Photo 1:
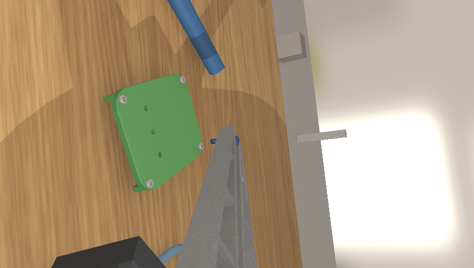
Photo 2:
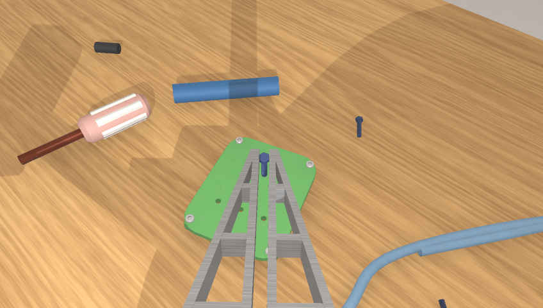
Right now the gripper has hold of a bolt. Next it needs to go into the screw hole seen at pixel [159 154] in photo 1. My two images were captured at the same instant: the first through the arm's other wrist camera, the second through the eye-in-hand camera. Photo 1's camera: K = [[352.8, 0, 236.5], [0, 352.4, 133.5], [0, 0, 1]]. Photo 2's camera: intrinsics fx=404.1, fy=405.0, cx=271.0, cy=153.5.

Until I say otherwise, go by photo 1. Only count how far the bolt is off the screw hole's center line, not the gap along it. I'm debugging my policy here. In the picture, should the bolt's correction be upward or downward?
Downward
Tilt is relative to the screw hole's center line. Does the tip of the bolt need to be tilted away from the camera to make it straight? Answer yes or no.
no
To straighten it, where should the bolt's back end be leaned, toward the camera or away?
It should be leaned away from the camera.
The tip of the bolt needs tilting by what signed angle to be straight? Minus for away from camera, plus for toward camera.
+5.7°
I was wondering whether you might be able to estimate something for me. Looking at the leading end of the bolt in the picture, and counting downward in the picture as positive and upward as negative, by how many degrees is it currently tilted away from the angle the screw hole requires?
-4.0°
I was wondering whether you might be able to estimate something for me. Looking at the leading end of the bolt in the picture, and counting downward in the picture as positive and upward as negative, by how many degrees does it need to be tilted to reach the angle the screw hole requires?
+4.0°
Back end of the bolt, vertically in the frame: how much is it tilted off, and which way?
4.0°, down
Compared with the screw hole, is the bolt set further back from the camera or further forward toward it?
Further back
